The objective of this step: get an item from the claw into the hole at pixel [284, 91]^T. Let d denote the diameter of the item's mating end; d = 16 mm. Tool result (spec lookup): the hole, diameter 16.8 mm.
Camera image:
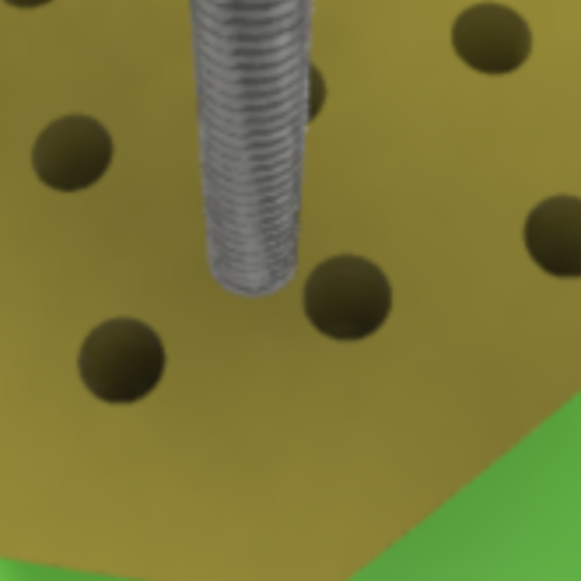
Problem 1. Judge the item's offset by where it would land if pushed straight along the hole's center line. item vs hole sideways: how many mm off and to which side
11.3 mm, left

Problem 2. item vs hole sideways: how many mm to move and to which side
11.3 mm, right

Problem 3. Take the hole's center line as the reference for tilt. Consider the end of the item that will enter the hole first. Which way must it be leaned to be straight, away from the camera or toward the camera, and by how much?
Away from the camera, 15°

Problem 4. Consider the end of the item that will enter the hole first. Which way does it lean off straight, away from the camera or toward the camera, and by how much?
Toward the camera, 15°

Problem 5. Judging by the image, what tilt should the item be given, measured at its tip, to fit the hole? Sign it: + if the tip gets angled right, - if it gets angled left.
7°

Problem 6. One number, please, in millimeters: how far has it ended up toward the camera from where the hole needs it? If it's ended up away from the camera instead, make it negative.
+36.9 mm

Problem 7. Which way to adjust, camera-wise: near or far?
Far.

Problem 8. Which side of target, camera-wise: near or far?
Near.
